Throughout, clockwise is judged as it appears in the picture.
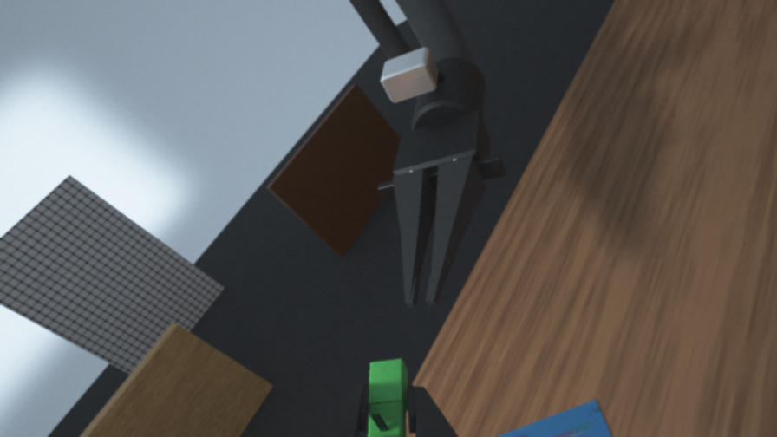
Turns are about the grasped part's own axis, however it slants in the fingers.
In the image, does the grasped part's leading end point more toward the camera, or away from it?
Away
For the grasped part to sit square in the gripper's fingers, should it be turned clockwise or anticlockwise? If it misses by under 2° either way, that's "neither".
Clockwise
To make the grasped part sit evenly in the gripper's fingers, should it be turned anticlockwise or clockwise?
Clockwise
